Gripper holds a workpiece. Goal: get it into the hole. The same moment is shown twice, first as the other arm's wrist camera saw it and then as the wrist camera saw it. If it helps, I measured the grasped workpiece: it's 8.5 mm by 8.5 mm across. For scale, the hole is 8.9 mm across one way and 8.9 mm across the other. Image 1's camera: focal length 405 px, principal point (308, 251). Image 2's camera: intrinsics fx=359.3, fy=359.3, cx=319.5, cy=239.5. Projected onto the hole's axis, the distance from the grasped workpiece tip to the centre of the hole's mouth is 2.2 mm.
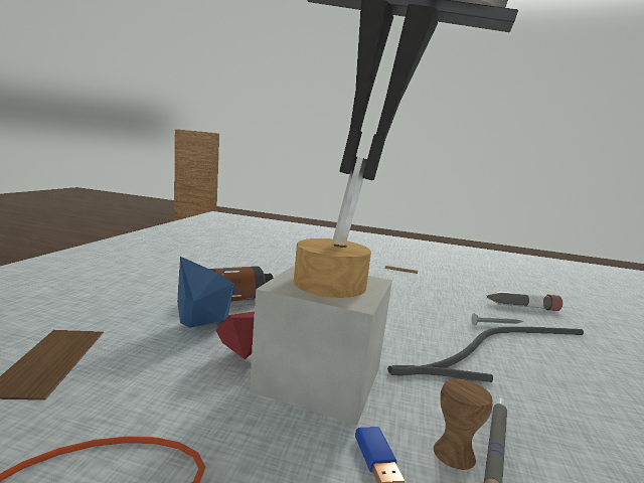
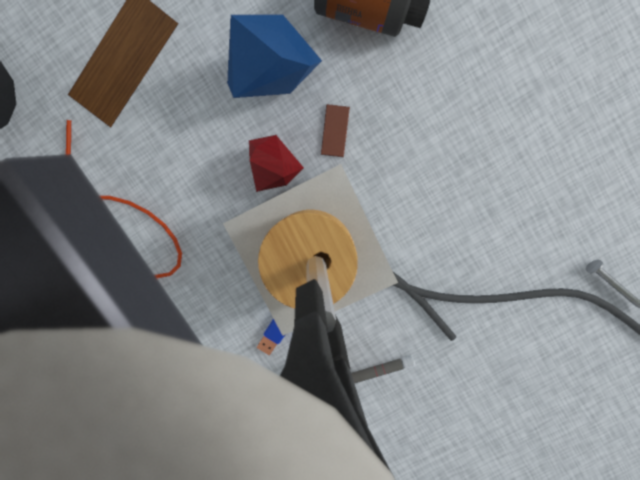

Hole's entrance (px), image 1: (339, 245)
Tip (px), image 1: (339, 243)
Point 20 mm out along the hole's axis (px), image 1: (343, 215)
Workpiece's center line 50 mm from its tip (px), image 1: (359, 166)
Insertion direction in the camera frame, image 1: [-0.09, 0.97, 0.24]
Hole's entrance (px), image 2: (321, 261)
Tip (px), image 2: (315, 265)
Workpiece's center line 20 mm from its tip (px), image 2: (317, 281)
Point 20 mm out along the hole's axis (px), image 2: (320, 271)
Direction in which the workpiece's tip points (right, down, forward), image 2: [-0.05, -0.27, 0.96]
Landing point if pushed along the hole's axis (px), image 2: (316, 264)
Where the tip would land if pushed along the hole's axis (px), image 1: (338, 246)
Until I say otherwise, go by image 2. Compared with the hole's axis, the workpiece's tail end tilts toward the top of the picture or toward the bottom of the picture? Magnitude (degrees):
Down, 7°
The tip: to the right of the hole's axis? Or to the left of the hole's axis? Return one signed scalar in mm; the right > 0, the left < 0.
-2.6
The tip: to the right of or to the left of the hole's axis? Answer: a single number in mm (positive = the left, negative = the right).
+2.6
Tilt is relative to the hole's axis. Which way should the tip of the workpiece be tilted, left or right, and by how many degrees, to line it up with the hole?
Right, 5 degrees
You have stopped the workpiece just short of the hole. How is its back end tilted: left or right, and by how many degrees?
Right, 5°
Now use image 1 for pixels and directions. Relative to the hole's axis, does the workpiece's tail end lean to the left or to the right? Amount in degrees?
Right, 8°
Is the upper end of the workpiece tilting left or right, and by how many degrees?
Right, 8 degrees
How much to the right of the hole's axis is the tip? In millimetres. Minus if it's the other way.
-0.7
